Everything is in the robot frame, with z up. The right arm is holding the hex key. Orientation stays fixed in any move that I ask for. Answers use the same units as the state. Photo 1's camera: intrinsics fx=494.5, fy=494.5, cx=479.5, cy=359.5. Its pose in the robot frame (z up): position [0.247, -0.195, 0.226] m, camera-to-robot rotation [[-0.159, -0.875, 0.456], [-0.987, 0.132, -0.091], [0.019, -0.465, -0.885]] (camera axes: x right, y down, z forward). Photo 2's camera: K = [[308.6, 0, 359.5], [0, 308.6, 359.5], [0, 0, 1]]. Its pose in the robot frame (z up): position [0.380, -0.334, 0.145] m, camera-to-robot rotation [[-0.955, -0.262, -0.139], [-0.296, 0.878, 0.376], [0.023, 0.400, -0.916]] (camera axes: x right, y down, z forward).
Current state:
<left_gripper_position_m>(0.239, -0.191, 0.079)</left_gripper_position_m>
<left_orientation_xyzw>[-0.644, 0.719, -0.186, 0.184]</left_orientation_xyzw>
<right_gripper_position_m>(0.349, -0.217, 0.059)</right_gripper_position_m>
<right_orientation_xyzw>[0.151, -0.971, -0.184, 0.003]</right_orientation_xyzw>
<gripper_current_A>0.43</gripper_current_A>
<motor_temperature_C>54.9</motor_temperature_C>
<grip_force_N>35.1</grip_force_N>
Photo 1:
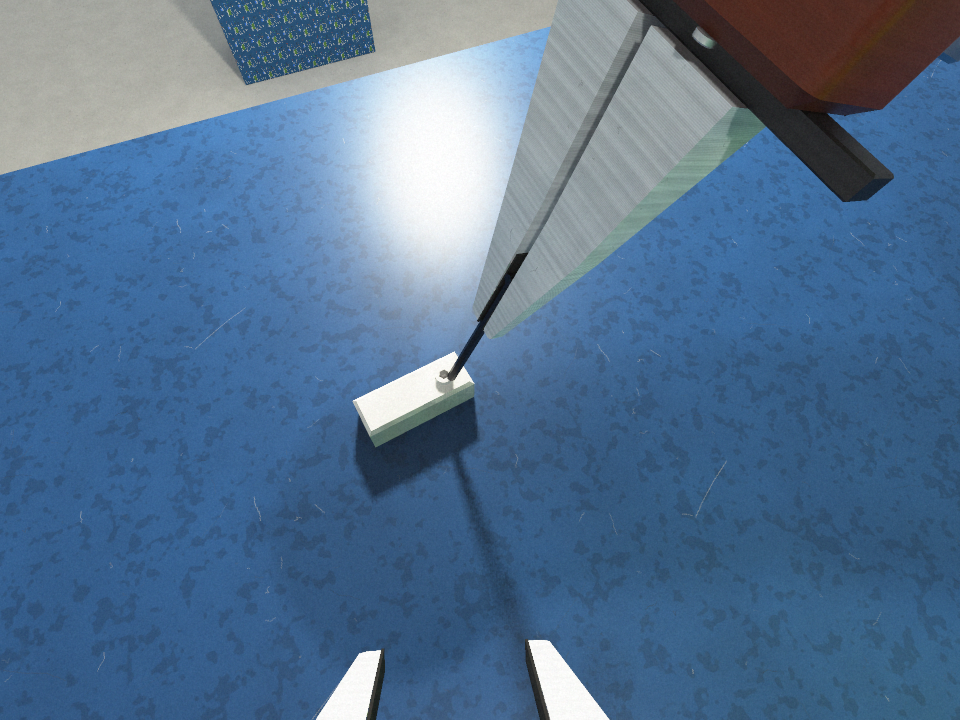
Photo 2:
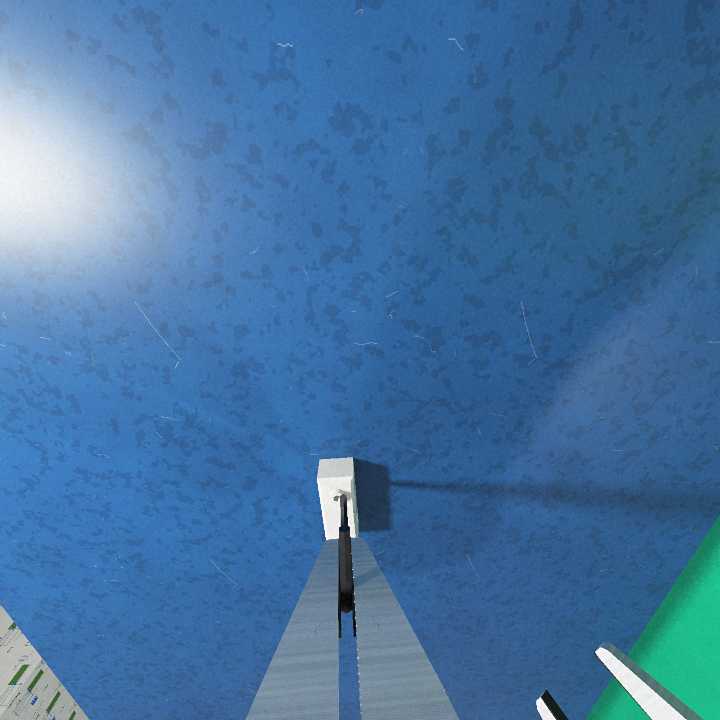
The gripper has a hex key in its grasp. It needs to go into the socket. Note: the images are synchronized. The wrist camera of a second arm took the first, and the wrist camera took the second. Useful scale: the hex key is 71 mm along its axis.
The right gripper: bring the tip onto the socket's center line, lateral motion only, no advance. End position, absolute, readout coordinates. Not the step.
(0.352, -0.214, 0.059)
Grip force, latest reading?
35.1 N
